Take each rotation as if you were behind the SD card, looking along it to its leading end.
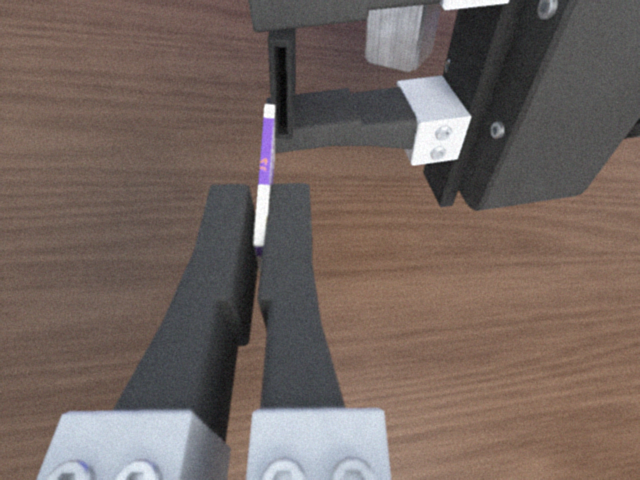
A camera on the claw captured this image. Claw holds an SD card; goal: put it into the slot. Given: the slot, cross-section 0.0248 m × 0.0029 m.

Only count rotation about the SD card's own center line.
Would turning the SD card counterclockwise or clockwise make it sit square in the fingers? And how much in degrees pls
Counterclockwise, 7.6°
